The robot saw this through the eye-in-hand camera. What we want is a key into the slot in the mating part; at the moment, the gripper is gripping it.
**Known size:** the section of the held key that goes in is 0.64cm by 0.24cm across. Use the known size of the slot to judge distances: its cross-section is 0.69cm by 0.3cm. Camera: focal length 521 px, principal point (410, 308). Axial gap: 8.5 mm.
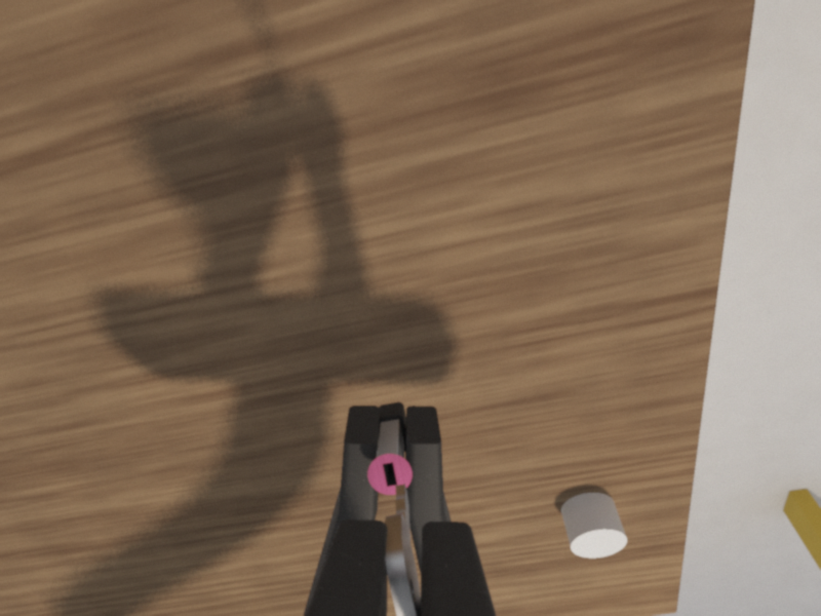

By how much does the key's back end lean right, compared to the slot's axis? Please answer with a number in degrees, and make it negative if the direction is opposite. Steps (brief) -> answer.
Tip at (401, 487)
30 mm back along its center line: (403, 557)
If it were straight, that would be at (399, 562)
The difference has a component of 3.0 px right
At about 4.84 px/mm, that's 3.0 / 4.84 = 0.6 mm
Its back end leans asin(0.6 / 30) = 1° that way, so its tip points left
Answer: 1
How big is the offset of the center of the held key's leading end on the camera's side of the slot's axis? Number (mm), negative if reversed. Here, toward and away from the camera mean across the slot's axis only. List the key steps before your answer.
Tip at (401, 487), slot at (389, 474)
Gap along the axis ≈ 8.5 mm
Pushed straight in, it lands at (401, 472)
Its miss has a component of 2.5 px closer to the camera
Scale that way ≈ 3.33 px/mm
Offset = 2.5 / 3.33 = 0.8 mm
Answer: 0.8
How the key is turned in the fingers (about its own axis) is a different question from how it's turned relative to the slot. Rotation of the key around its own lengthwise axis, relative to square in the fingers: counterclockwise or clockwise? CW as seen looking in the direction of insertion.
counterclockwise
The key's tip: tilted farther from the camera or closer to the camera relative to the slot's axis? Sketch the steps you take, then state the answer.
Tip at (401, 487)
30 mm back along its center line: (403, 557)
If it were straight, that would be at (399, 562)
The difference has a component of 4.6 px closer to the camera
At about 4.37 px/mm, that's 4.6 / 4.37 = 1.1 mm
Its back end leans asin(1.1 / 30) = 2° that way, so its tip points farther from the camera
Answer: farther
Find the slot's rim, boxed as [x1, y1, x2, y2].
[382, 462, 397, 486]
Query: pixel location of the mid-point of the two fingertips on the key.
(404, 570)
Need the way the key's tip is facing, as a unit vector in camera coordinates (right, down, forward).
[-0.03, -0.14, 0.99]
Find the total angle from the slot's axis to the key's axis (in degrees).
2
